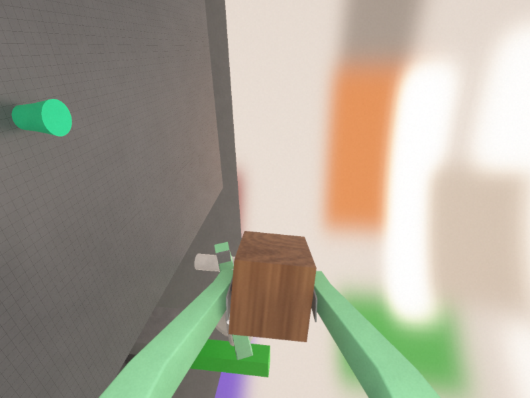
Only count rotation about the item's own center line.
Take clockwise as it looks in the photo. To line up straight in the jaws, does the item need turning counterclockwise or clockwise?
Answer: Counterclockwise

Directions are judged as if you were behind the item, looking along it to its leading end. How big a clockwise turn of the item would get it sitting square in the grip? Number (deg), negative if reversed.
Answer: -5

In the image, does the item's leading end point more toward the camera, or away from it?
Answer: Away

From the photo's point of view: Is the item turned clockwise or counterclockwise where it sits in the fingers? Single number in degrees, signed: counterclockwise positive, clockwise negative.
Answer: -5
